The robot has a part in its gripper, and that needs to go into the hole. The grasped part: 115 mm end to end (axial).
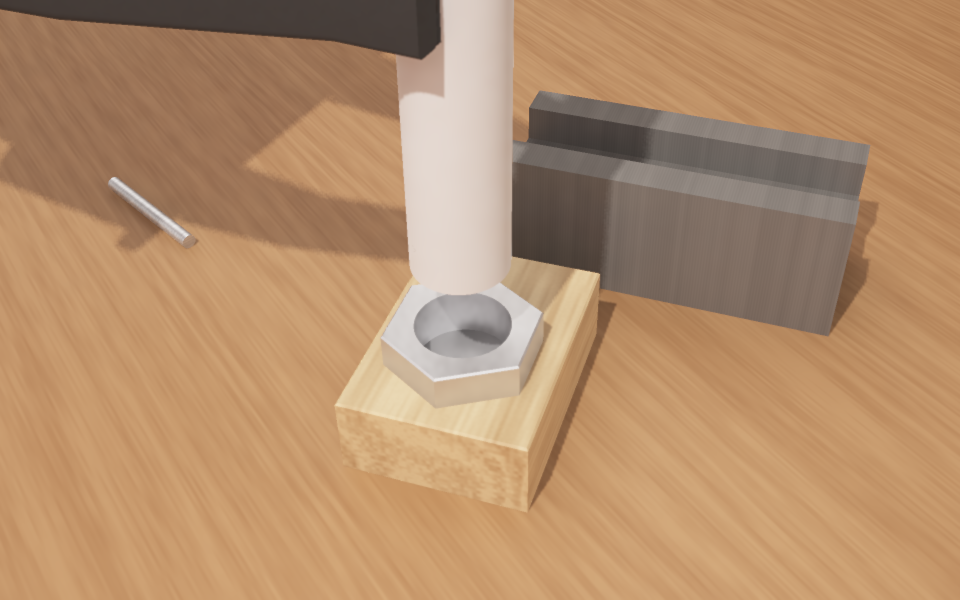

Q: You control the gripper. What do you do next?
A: It's lined up and straight, so push it straight in.

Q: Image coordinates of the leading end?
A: [460, 261]

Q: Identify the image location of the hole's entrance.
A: [462, 324]

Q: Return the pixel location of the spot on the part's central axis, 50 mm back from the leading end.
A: [454, 46]

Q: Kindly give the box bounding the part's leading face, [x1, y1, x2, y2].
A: [409, 230, 510, 294]

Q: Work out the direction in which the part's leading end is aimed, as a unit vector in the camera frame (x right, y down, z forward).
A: [0.01, 0.75, 0.66]

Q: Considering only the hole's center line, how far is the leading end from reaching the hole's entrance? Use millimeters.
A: 17.4 mm

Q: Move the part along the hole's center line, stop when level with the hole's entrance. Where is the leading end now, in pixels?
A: [462, 323]
